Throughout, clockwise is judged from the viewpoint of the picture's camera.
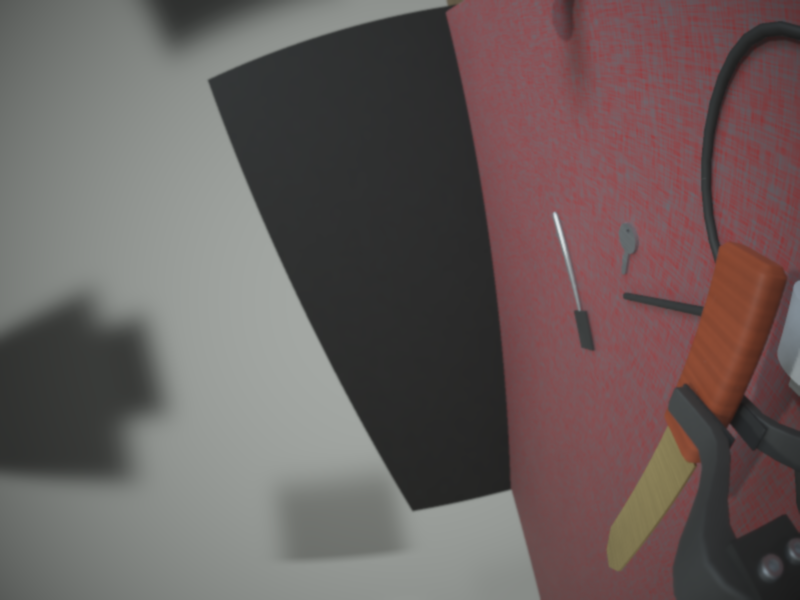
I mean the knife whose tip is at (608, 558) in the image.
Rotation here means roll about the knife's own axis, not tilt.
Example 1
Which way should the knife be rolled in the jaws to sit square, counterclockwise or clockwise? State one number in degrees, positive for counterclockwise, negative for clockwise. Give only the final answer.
12

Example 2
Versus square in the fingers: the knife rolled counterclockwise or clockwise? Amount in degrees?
clockwise, 12°
